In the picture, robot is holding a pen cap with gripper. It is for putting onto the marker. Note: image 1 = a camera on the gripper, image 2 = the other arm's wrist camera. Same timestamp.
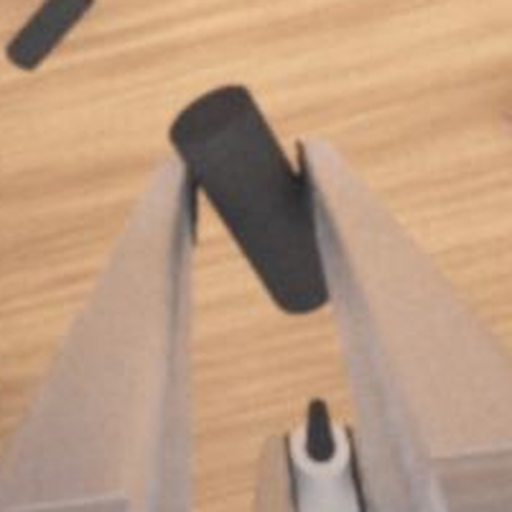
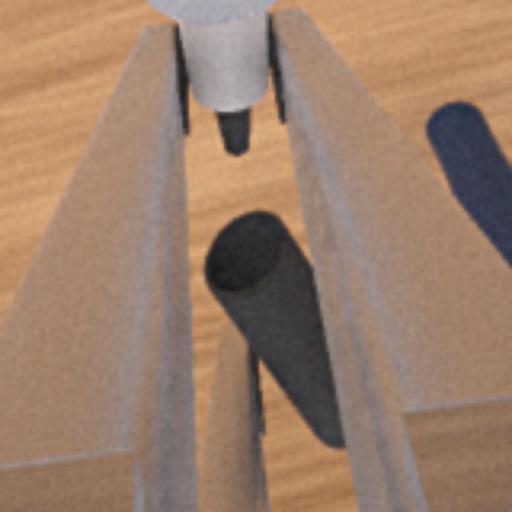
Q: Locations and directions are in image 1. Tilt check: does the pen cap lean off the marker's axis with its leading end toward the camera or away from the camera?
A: Away

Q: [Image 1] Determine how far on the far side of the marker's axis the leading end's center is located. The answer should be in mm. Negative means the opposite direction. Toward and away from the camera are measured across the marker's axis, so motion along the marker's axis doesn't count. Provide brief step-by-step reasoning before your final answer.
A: Image 1: leading end at (309, 278), marker at (317, 407)
Image 2: leading end at (244, 251), marker at (237, 146)
Let g be the gap along the axis, d the offset away from image 1's camera, and s the offset to the right in image 1
s ≈ 0.1 mm
In image 1 it looks 19.6 mm out along the axis: 0.6 g + 0.8 d = 19.6
In image 2 it looks 15.4 mm out along the axis: 0.75 g - 0.66 d + 0.07 s = 15.4
Solving: g = 25.4 mm, d = 5.5 mm
Answer: 5.5

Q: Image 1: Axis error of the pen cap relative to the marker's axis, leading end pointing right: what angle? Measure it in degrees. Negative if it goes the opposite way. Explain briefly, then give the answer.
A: Leading end at (309, 278)
30 mm back along its center line: (234, 155)
If it were straight, that would be at (299, 137)
The difference has a component of 66.0 px left
At about 5.9 px/mm, that's 66.0 / 5.9 = 11.2 mm
Its rear end leans asin(11.2 / 30) = 22° that way, so its leading end points right
Answer: 22
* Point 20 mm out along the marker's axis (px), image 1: (311, 326)
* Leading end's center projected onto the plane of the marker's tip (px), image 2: (229, 121)
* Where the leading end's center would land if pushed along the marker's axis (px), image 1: (316, 380)

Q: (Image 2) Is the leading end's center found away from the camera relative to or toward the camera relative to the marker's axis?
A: Away
